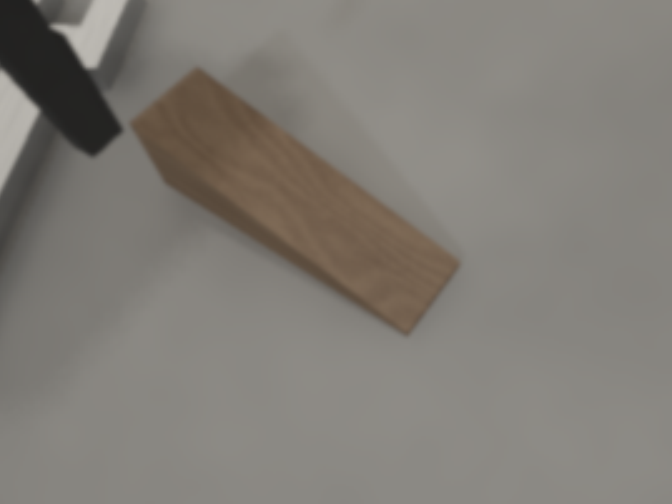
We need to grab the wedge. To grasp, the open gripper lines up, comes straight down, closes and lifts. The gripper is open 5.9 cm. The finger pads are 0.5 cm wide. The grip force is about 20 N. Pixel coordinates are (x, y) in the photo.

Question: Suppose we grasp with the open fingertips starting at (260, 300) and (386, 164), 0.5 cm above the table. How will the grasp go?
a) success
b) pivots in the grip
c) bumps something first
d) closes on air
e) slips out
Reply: a
